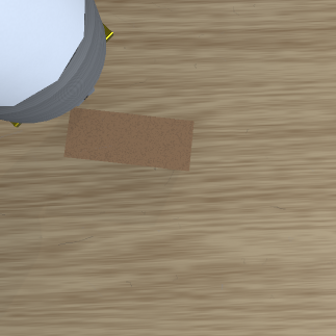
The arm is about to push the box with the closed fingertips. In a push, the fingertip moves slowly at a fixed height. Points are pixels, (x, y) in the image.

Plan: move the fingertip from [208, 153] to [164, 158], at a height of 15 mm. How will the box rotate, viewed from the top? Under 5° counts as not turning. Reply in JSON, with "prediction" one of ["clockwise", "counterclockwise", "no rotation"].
{"prediction": "clockwise"}
